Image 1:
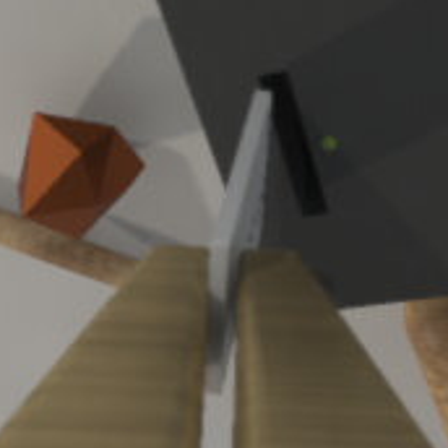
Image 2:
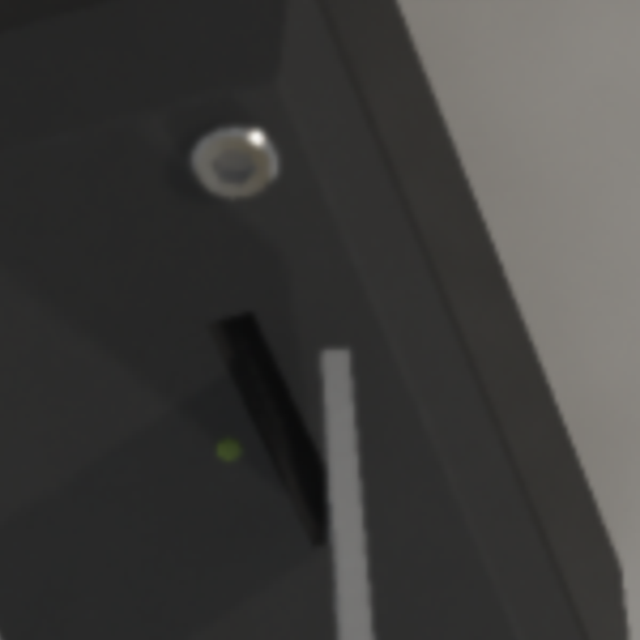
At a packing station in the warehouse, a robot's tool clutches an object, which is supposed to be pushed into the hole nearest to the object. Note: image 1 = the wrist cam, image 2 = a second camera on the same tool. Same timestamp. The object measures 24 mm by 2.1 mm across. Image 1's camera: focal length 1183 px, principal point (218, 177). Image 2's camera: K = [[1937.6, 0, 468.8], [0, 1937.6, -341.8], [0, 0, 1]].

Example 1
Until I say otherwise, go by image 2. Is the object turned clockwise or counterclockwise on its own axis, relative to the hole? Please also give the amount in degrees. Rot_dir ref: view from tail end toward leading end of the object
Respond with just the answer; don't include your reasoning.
Clockwise, 17 degrees

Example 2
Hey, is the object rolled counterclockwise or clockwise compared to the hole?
Clockwise

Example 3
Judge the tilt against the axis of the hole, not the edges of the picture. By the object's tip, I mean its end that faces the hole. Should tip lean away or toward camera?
away

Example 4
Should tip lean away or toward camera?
away

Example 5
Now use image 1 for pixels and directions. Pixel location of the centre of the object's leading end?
(258, 164)

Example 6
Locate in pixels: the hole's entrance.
(295, 147)

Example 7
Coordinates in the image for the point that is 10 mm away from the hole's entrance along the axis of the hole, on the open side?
(292, 195)

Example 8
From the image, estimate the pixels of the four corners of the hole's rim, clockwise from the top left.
(257, 75), (287, 70), (329, 213), (302, 217)

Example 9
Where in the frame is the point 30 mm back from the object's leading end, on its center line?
(219, 311)

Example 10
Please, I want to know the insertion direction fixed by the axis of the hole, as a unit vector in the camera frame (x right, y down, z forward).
[0.09, -0.65, 0.75]

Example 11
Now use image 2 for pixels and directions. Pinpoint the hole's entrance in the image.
(283, 433)

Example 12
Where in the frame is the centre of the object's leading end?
(339, 454)

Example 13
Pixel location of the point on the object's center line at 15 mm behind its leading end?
(352, 618)

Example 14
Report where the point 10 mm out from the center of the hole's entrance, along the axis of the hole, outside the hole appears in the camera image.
(275, 529)

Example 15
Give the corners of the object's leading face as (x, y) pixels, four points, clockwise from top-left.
(321, 349), (348, 346), (357, 552), (332, 554)

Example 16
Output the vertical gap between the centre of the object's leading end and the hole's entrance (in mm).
3.2 mm

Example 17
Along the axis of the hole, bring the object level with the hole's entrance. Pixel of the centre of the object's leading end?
(341, 424)

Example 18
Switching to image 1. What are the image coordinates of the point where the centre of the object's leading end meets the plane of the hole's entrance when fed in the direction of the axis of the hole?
(260, 149)

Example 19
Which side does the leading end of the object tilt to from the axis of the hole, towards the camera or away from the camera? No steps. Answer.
Away

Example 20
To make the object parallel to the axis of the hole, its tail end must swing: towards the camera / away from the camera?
Away
